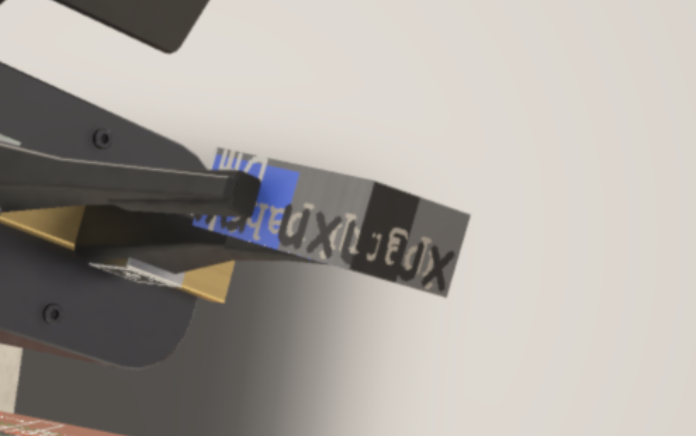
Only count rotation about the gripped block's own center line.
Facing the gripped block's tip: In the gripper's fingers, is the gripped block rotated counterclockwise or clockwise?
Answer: Counterclockwise
